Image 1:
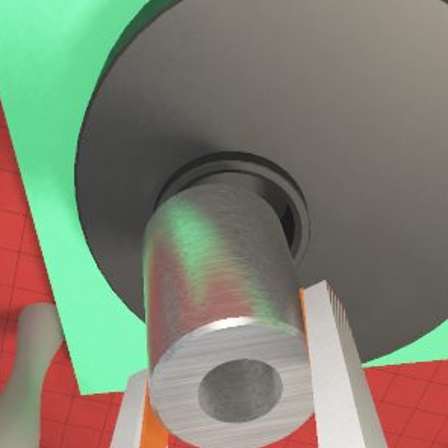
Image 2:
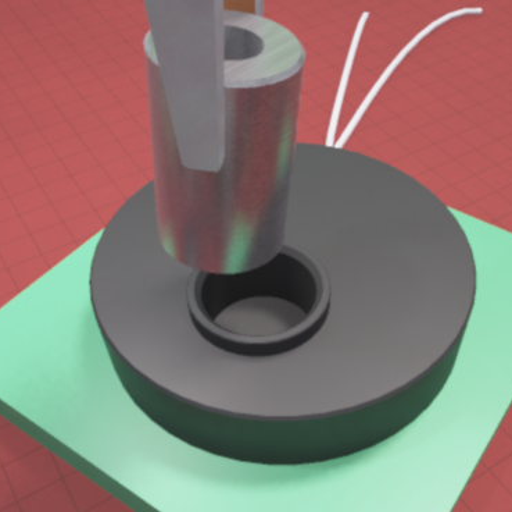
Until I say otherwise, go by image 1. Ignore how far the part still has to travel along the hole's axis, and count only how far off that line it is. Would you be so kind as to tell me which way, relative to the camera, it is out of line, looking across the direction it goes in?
Toward the camera
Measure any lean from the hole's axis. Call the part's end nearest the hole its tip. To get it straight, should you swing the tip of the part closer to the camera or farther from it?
farther
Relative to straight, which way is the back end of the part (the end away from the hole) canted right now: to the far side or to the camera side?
Far side
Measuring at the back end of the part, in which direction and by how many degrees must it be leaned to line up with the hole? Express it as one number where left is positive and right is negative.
+6°
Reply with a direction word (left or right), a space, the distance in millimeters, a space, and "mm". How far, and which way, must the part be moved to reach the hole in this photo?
right 5 mm
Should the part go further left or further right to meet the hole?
right
